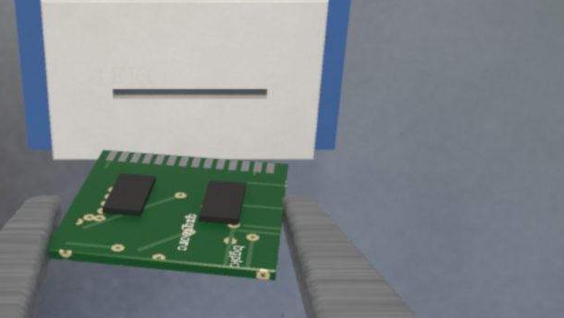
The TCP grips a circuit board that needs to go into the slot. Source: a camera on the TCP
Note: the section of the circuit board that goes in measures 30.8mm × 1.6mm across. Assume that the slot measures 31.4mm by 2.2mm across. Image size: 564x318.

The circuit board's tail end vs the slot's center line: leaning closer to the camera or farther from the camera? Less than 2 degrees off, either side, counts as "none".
none
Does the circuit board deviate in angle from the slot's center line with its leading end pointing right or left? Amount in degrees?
right, 10 degrees
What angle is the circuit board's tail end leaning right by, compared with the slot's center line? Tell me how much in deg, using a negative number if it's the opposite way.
-10
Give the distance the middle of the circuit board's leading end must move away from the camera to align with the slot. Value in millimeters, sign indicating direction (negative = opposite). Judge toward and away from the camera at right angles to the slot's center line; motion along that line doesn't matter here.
2.0
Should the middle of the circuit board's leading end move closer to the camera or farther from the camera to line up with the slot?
farther
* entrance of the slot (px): (190, 93)
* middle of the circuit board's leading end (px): (194, 160)
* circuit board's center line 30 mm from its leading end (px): (160, 257)
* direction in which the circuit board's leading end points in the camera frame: [0.17, -0.49, 0.86]
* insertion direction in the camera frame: [0.00, -0.50, 0.87]
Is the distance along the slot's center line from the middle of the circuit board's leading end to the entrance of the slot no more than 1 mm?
no
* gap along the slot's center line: 35.2 mm
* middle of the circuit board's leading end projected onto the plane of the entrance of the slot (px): (190, 84)
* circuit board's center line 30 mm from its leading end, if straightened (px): (199, 259)
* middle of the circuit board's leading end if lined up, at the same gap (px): (194, 171)
